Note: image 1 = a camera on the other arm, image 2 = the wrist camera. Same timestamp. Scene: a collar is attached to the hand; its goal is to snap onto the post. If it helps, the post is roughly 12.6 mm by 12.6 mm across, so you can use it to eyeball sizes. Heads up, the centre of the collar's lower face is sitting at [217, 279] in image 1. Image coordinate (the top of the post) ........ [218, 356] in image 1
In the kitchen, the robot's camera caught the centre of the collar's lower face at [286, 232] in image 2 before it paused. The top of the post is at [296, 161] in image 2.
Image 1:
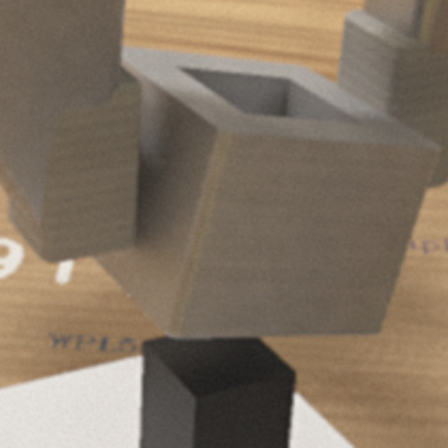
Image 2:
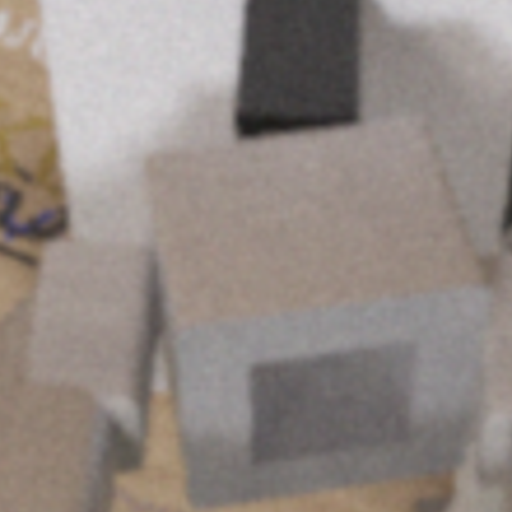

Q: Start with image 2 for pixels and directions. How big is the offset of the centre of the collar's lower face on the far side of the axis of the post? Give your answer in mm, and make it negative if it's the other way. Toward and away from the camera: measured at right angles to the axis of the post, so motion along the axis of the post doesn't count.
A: 0

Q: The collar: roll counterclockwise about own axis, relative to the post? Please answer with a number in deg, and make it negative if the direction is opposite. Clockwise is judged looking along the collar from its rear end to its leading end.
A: 0

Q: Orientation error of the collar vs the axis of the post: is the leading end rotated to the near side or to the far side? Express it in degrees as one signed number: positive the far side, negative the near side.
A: 1

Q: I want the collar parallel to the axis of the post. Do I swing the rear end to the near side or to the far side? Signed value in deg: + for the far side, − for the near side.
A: 1

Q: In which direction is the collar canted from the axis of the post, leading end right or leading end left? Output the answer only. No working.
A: Left

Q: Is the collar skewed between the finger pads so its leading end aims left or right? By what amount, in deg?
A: Left, 13 deg

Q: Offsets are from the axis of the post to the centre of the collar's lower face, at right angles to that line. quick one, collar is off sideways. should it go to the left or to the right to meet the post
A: to the right

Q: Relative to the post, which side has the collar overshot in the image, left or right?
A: Left

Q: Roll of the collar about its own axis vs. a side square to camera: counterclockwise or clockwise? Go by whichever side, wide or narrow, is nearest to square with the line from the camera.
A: Clockwise

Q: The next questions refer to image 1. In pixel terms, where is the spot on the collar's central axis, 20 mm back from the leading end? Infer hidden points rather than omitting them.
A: [265, 104]

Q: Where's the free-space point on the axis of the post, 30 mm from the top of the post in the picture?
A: [234, 102]

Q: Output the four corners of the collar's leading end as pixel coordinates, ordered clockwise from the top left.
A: [59, 226], [256, 232], [384, 336], [168, 339]

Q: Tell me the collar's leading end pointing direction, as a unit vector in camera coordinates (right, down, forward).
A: [-0.23, 0.91, 0.35]

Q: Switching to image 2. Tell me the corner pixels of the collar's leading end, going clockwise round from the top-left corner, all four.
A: [142, 151], [427, 114], [410, 302], [158, 339]

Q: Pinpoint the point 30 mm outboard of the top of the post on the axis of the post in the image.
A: [287, 400]

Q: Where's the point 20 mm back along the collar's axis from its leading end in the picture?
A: [329, 395]

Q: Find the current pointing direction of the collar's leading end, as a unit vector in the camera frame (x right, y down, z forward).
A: [-0.17, -0.69, 0.70]

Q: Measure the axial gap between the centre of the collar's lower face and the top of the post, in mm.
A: 10 mm

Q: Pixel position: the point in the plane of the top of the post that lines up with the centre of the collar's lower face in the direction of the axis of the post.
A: [289, 162]

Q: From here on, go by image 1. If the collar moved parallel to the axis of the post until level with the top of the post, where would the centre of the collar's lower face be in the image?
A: [212, 357]

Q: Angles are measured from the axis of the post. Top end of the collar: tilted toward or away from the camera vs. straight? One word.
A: away
